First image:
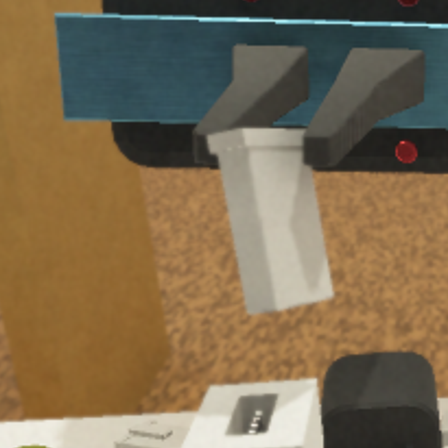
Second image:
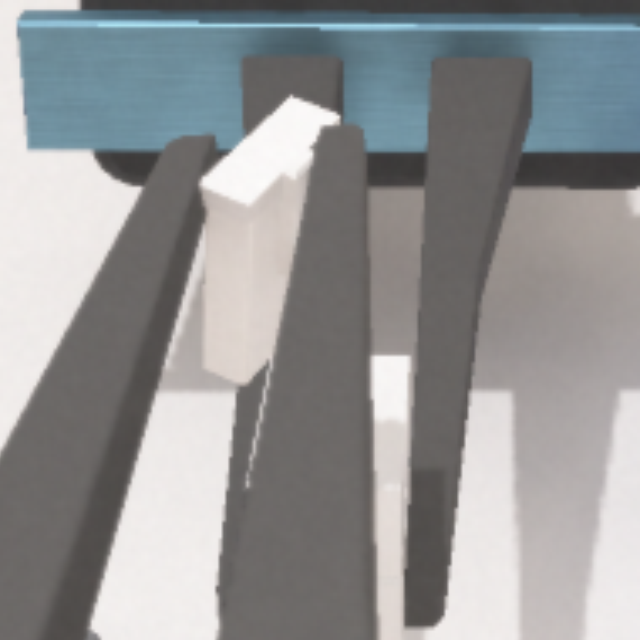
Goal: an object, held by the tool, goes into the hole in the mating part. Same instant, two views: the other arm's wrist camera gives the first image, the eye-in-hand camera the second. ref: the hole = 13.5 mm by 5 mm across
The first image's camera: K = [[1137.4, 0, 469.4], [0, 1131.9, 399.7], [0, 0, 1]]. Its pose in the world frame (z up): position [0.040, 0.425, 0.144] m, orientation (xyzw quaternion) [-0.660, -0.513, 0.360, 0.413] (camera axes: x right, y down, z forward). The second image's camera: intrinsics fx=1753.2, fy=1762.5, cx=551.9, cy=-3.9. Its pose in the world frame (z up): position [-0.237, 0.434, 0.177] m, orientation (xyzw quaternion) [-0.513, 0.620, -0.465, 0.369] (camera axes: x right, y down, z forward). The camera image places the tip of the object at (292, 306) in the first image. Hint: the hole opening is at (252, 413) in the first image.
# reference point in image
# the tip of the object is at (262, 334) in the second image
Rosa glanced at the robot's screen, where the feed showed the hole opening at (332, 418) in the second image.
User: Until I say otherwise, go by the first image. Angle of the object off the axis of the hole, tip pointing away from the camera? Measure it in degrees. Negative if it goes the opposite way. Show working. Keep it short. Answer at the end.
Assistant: If it were straight, the object would be seen about 74° from end-on
It's seen about 87° from end-on
Its back end leans 87 - 74 = 13° away from the camera, so its tip points towards the camera
Answer: -13
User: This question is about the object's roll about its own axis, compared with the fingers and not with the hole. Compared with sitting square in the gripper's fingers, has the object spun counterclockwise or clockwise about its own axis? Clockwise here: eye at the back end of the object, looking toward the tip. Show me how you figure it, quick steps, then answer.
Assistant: Across its tip, its midline runs from (276, 308) to (307, 304)
Square in the fingers, that would run from (273, 309) to (310, 303)
So it's rolled about 28° clockwise
Answer: Clockwise
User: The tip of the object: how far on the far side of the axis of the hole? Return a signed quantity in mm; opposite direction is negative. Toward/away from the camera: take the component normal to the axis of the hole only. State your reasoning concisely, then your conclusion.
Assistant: The first image: tip at (292, 306), hole at (252, 413)
The second image: tip at (262, 334), hole at (332, 418)
Let g be the gap along the axis, d the offset away from the first image's camera, and s the offset to the right in the first image
s ≈ 6.3 mm
In the first image it looks 12.4 mm out along the axis: 0.94 g + 0.35 d - 0.01 s = 12.4
In the second image it looks 7.6 mm out along the axis: 0.84 g - 0.54 d - 0.03 s = 7.6
Solving: g = 11.8 mm, d = 3.9 mm
Answer: 3.9
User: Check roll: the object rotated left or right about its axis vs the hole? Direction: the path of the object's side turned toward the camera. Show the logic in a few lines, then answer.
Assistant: Across its tip, its midline runs from (276, 308) to (307, 304)
Matched to the hole, that would run from (273, 309) to (310, 303)
So it's rolled about 26° left
Answer: Left
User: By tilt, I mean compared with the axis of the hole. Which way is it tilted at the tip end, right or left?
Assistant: right
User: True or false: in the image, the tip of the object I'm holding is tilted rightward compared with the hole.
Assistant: True
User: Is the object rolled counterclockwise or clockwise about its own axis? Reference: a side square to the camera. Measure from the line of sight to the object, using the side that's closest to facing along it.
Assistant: Clockwise
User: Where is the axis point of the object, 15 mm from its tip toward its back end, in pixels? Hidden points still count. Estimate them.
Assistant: (269, 182)
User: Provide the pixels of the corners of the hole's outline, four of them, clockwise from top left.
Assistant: (239, 395), (279, 393), (267, 433), (223, 436)
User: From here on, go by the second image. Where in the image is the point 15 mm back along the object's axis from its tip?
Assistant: (268, 204)
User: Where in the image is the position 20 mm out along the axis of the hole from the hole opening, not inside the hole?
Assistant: (328, 228)
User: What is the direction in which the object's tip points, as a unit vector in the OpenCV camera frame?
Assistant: [-0.12, 0.84, 0.53]
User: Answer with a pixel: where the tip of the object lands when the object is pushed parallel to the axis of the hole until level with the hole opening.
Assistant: (266, 447)
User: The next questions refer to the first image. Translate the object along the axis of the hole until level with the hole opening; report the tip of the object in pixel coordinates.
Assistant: (302, 396)
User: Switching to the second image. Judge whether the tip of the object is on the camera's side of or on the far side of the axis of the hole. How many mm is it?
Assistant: 4.2 mm to the camera's side
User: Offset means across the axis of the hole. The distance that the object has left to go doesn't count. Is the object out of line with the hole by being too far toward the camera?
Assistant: Yes
